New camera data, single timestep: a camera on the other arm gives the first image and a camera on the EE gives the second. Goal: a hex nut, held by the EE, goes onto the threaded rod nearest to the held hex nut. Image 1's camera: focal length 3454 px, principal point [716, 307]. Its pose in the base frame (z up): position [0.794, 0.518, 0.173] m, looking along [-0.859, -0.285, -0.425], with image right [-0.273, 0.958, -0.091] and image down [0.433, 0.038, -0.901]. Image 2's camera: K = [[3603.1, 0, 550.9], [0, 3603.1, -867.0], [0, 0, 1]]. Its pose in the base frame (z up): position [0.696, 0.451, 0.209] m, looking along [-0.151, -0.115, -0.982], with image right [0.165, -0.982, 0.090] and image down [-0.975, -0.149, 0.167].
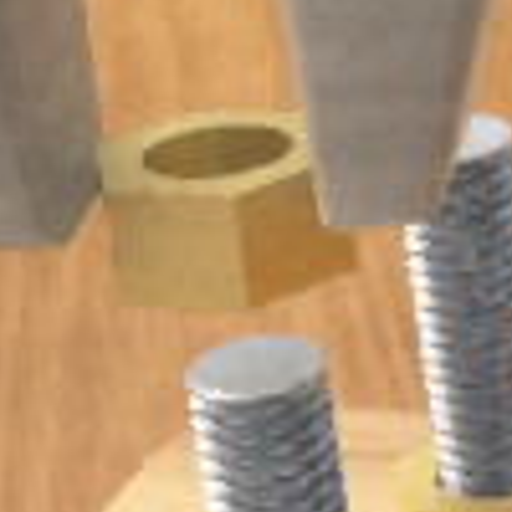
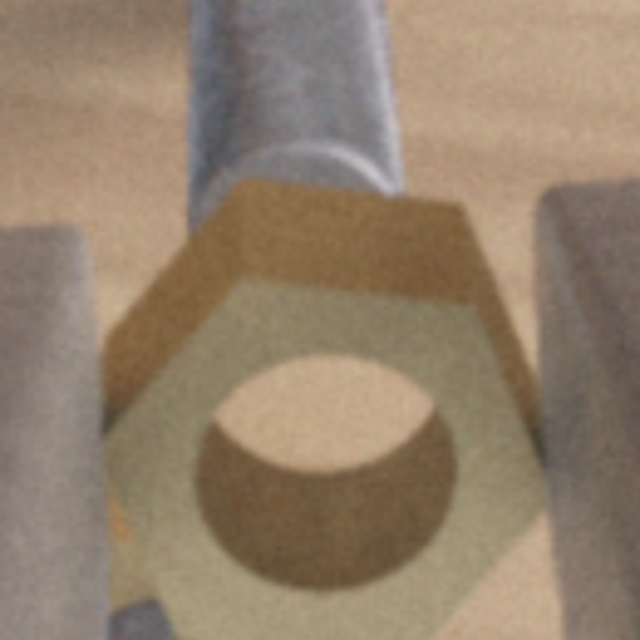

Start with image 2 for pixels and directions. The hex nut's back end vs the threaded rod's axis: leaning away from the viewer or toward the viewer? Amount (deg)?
3° away
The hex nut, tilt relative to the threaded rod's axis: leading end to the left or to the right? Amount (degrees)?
1° right
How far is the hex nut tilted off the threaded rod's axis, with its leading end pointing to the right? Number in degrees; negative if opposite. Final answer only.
+1
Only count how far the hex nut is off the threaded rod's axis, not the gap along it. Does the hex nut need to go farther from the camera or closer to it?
Closer to the camera, by 1.3 mm.
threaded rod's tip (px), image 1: [254, 363]
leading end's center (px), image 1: [233, 267]
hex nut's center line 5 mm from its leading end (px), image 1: [222, 182]
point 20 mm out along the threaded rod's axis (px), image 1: [198, 25]
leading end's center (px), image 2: [323, 358]
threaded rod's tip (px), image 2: [298, 248]
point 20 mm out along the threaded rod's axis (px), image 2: [313, 568]
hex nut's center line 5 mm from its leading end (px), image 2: [325, 443]
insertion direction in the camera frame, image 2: [-0.09, -0.17, 0.98]
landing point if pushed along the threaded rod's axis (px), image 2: [319, 282]
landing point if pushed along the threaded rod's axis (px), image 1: [247, 354]
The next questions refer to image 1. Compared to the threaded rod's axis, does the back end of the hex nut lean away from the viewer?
yes
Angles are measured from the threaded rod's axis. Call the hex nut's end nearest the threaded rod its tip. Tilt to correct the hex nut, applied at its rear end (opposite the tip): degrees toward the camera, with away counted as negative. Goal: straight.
2°
